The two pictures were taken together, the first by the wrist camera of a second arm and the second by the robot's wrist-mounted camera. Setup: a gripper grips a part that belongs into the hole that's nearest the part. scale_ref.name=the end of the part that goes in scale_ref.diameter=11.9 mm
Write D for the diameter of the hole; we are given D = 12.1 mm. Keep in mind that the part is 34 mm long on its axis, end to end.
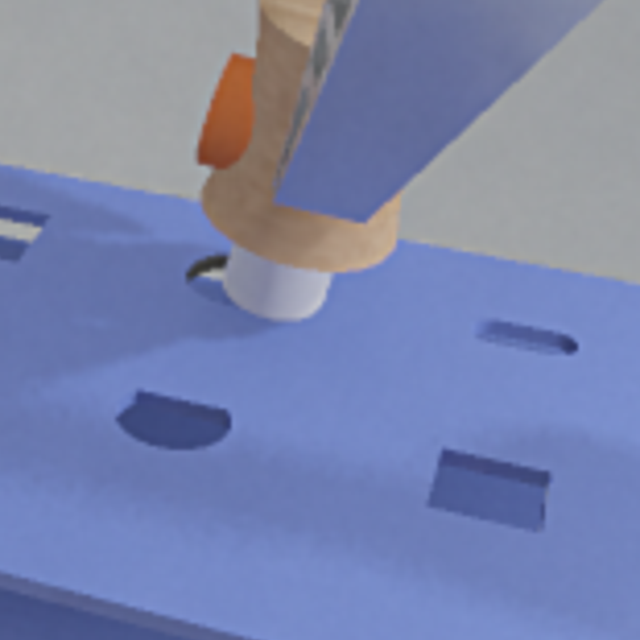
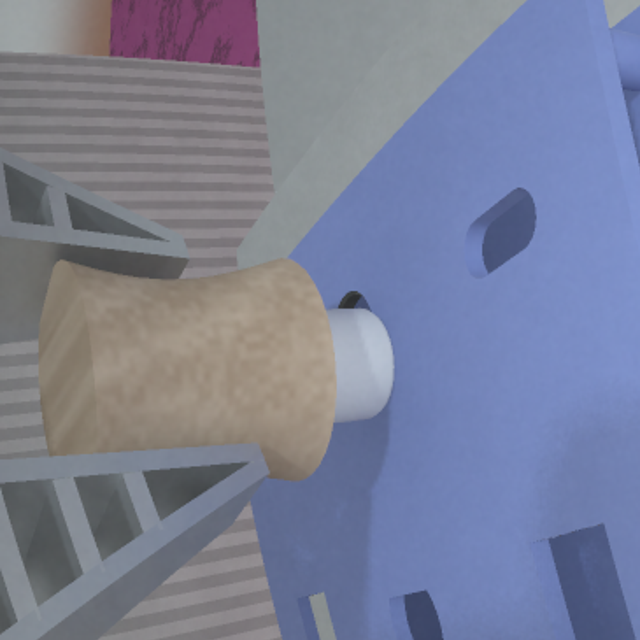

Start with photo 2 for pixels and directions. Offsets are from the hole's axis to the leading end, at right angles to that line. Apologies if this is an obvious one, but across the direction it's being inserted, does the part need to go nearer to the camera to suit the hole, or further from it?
further

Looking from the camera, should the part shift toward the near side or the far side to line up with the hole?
Far side

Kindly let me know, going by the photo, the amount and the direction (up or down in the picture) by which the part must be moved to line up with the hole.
Up, 2 mm

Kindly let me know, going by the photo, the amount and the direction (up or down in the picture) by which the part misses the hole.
Down, 2 mm

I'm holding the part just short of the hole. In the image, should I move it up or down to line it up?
up

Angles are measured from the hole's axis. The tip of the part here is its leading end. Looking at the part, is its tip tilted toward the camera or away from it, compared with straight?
away

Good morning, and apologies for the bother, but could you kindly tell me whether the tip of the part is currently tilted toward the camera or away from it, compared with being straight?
Away

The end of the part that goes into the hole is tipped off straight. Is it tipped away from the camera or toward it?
away
